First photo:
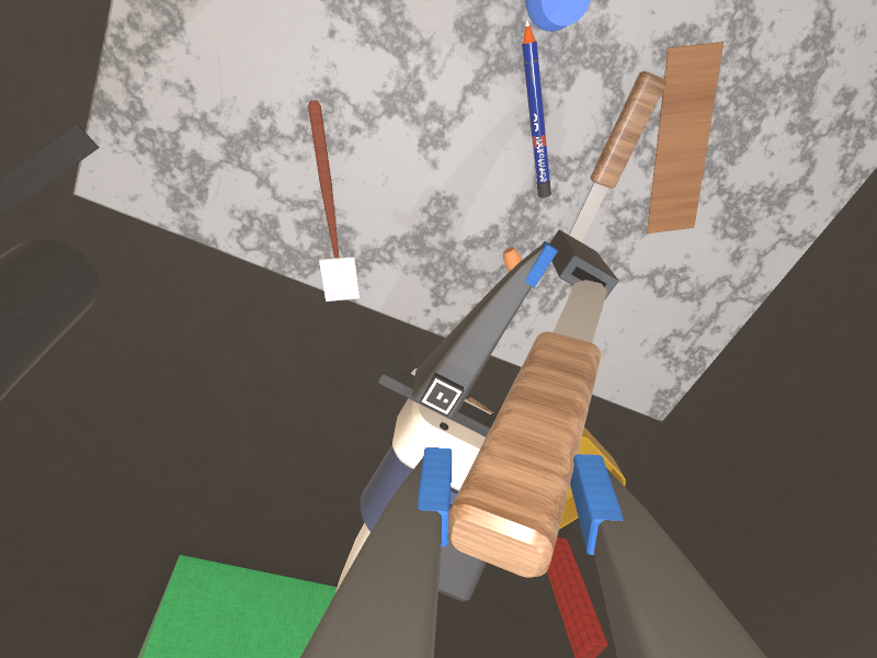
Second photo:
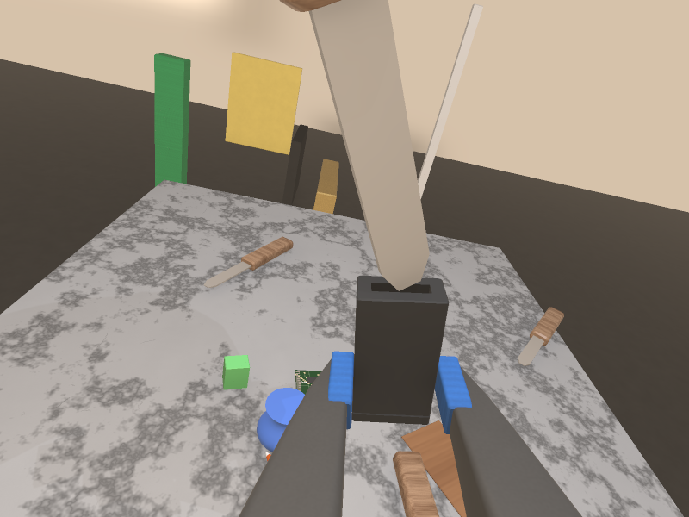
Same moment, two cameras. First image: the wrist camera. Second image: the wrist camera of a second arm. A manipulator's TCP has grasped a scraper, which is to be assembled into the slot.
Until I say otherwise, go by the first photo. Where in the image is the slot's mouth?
(589, 279)
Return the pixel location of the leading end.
(592, 282)
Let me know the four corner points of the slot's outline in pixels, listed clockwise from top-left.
(576, 266), (606, 283), (601, 291), (570, 274)
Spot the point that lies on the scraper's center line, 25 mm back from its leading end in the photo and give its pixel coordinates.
(585, 303)
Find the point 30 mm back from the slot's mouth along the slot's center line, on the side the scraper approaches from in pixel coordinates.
(604, 303)
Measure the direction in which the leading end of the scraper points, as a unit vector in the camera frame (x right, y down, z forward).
[0.37, -0.41, 0.83]
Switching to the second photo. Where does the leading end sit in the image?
(409, 285)
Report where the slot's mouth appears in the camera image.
(401, 288)
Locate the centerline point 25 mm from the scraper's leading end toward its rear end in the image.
(392, 208)
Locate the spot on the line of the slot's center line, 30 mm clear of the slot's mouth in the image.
(411, 181)
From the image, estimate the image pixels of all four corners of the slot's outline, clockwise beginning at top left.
(371, 282), (429, 284), (432, 293), (371, 291)
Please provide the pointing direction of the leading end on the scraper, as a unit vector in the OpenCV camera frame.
[0.25, 0.76, 0.61]
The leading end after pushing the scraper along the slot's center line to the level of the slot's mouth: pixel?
(408, 288)
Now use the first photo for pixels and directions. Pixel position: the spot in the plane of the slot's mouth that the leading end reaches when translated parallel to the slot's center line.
(592, 281)
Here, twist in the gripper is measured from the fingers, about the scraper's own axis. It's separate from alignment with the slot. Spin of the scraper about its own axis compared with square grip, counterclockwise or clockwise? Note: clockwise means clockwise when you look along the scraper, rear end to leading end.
Clockwise
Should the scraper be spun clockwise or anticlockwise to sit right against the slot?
clockwise
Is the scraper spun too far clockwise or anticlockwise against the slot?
anticlockwise
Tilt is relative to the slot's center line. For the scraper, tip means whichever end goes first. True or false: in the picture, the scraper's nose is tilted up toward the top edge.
True
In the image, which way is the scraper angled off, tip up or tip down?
Tip up
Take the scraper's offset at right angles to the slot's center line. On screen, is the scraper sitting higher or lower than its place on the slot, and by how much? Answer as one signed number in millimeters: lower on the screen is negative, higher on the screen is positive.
-1 mm
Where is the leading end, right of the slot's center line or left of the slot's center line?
Right
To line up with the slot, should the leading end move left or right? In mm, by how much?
2 mm left
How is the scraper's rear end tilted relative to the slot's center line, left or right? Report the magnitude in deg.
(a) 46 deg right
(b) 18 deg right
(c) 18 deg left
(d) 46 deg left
c
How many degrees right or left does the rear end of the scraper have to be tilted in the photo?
18° right.
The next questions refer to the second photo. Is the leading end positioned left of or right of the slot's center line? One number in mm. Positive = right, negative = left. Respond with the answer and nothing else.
2
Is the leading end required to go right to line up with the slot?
No
